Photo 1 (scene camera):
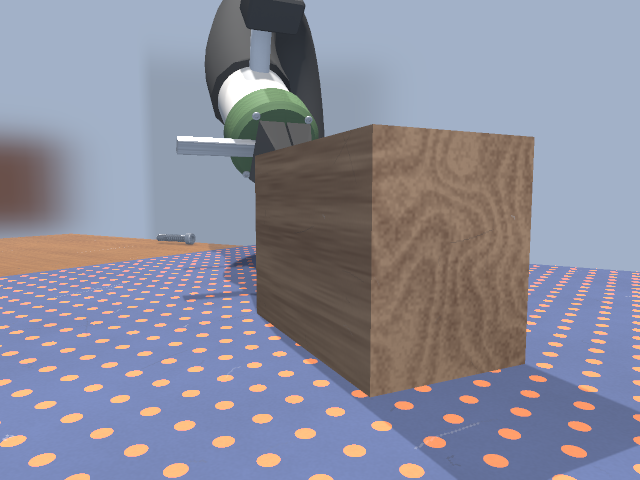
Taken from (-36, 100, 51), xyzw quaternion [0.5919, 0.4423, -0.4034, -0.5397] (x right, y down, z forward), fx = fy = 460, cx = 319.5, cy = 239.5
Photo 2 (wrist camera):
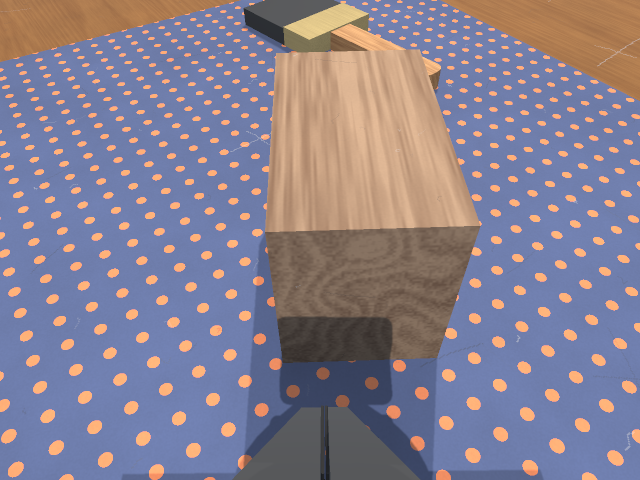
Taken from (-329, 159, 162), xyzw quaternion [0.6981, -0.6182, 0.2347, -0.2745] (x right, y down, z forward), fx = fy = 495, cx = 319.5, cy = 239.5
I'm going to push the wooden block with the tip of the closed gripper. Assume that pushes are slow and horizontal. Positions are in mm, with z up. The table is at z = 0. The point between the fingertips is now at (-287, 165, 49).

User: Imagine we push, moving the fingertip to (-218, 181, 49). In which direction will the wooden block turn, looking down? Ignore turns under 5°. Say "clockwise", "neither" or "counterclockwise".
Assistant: clockwise

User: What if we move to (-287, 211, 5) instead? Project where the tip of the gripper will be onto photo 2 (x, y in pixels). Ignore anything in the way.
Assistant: (172, 471)

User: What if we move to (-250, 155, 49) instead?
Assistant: (377, 304)

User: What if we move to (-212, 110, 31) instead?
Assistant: (507, 258)
